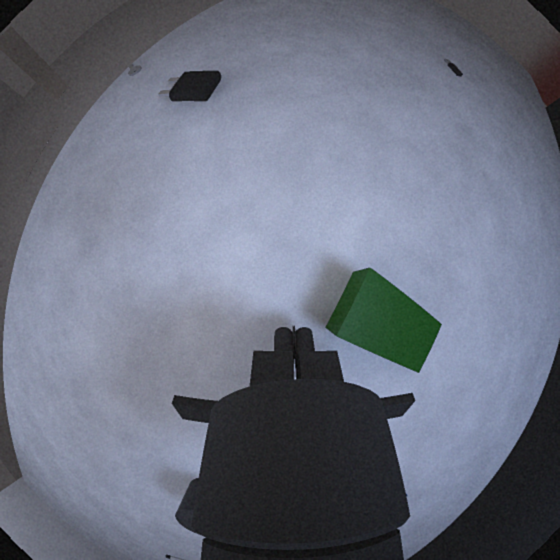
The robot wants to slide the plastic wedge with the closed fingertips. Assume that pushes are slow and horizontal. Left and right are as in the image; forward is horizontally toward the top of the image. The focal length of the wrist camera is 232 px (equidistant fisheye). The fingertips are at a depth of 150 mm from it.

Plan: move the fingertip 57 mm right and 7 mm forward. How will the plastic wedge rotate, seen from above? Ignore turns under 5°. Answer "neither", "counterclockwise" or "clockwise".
neither

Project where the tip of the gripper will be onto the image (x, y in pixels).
(374, 324)

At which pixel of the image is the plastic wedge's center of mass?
(382, 321)
